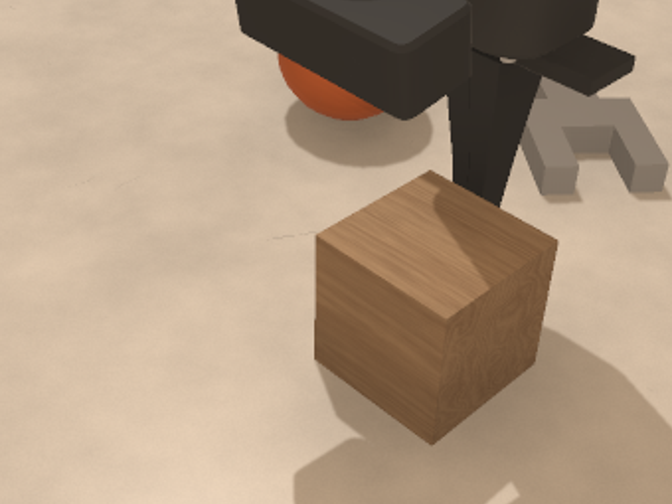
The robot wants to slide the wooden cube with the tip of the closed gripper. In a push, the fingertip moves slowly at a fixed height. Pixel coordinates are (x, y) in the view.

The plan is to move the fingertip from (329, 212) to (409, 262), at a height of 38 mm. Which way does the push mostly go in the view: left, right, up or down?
right

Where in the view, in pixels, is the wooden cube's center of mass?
(430, 302)

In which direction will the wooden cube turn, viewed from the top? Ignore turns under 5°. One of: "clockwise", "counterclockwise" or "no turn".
no turn
